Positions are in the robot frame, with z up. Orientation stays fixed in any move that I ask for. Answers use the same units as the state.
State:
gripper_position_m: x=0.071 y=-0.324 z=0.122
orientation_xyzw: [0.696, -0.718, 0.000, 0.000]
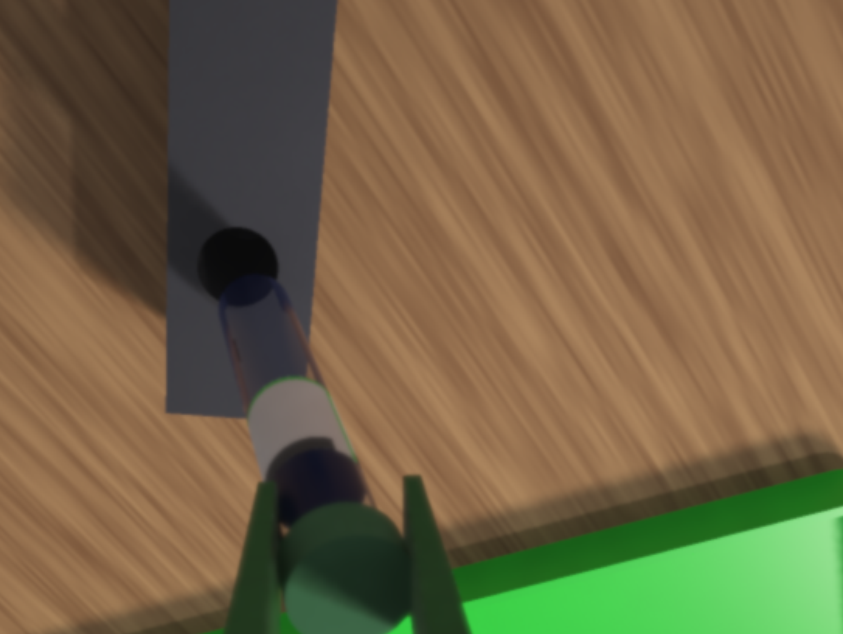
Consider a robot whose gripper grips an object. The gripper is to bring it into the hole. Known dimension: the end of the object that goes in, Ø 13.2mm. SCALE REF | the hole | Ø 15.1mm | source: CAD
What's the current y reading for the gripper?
-0.324
